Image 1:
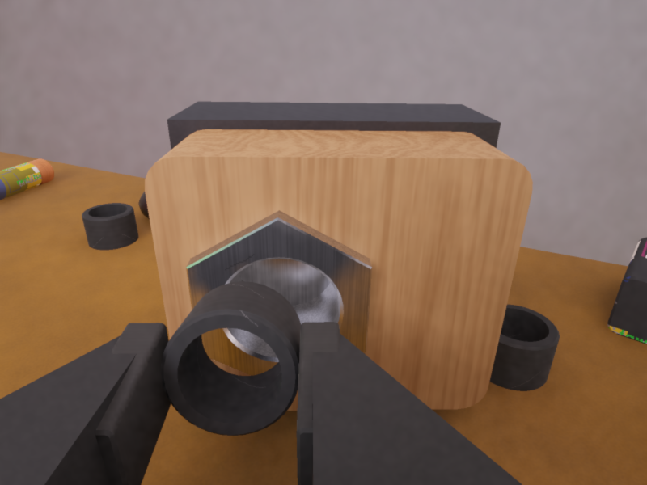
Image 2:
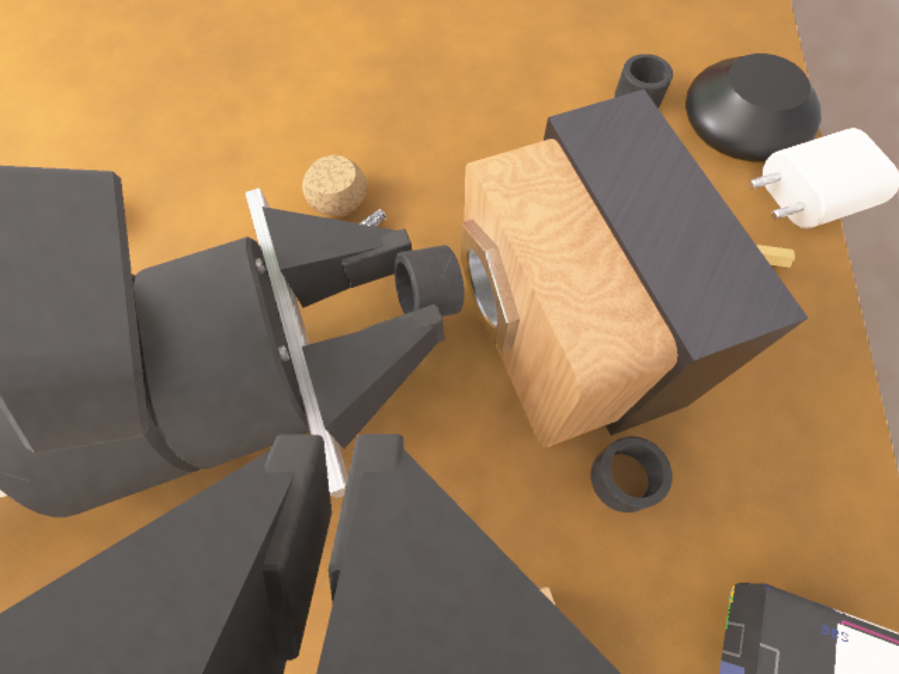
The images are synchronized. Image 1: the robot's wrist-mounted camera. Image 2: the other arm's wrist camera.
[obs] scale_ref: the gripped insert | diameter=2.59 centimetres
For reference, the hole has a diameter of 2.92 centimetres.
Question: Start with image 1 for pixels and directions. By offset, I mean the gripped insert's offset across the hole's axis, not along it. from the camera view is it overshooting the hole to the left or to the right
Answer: to the left
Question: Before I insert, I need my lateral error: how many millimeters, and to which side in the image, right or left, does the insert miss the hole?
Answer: 7 mm, left
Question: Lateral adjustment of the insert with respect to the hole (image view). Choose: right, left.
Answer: Right
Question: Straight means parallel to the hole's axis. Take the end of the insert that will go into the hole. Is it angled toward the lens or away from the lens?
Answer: Away from the lens
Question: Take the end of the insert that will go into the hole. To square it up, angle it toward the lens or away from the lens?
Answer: Toward the lens
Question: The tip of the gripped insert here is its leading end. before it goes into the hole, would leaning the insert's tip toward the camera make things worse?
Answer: no
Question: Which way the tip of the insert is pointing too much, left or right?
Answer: It points too much to the right.
